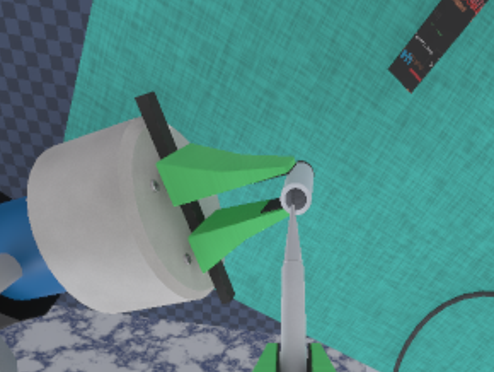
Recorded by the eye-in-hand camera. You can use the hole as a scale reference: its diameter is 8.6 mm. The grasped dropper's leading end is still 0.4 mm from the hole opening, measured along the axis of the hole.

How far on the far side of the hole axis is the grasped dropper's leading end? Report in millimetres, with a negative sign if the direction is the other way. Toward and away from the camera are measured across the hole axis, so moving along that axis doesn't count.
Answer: +2.6
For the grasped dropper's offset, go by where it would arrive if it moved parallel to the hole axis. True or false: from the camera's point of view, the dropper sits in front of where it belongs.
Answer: False
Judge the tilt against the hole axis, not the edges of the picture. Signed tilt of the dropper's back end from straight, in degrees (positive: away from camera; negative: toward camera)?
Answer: +17°
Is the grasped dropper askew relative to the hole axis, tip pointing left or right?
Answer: left
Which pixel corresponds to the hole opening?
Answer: (295, 199)
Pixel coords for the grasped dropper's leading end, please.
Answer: (292, 205)
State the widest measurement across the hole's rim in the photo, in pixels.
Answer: 22 px
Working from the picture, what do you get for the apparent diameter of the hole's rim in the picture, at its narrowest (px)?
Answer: 22 px
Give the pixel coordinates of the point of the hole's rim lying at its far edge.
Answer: (293, 210)
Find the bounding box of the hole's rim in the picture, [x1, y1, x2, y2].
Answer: [285, 188, 306, 210]
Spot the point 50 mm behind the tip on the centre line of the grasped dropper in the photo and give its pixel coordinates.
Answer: (293, 296)
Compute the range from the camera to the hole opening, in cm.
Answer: 19.1 cm
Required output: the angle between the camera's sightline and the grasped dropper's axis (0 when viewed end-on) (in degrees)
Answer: 34°
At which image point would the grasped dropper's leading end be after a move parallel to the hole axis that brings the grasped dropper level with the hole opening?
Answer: (292, 205)
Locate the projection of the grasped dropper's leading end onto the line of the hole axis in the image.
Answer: (295, 199)
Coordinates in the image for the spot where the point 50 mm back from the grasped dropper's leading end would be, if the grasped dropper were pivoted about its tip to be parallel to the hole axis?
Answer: (282, 253)
